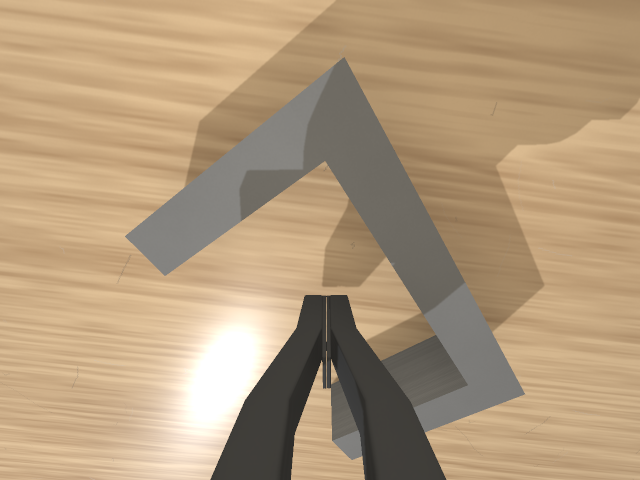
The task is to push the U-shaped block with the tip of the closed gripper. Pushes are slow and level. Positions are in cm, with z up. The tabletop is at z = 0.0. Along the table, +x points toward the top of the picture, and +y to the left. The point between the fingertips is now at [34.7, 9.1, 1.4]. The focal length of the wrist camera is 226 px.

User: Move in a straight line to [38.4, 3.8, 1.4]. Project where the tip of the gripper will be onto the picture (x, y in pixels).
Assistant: [442, 243]

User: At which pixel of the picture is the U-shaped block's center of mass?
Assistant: [372, 287]

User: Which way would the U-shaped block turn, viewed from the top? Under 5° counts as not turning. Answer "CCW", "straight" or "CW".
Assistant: straight
